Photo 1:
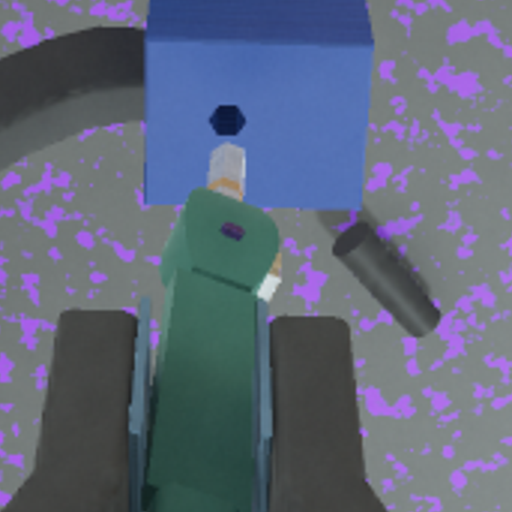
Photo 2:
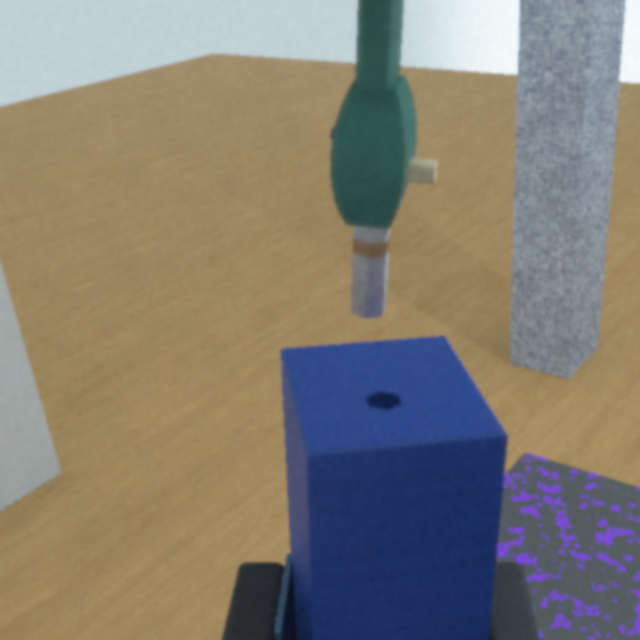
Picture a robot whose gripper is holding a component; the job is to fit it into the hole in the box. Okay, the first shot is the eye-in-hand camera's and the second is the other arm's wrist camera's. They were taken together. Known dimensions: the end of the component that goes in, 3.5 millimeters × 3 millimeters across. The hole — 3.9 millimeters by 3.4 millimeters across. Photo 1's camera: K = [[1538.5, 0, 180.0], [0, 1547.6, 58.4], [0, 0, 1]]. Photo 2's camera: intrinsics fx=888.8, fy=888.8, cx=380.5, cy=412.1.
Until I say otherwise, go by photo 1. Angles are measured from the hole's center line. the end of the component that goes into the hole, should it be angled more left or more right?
left
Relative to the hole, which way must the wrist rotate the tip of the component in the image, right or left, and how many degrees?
Left, 3 degrees
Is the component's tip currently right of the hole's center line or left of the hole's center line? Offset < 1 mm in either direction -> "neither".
neither
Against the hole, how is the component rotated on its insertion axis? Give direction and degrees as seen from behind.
Clockwise 20°
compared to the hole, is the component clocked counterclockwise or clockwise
clockwise
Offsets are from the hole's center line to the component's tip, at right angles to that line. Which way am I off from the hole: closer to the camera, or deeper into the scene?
Closer to the camera.
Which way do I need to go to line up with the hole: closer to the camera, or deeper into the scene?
Deeper into the scene.
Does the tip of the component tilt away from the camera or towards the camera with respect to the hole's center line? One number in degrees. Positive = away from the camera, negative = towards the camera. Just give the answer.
-2
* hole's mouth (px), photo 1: (227, 120)
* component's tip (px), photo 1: (228, 157)
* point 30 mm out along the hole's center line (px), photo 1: (226, 299)
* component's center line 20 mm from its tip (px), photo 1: (215, 287)
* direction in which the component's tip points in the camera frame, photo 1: [0.08, -0.48, 0.87]
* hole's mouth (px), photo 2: (383, 400)
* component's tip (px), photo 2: (368, 311)
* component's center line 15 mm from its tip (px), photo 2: (375, 152)
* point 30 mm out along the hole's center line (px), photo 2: (388, 86)
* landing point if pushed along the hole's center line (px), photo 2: (367, 401)
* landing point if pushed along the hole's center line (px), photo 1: (228, 106)
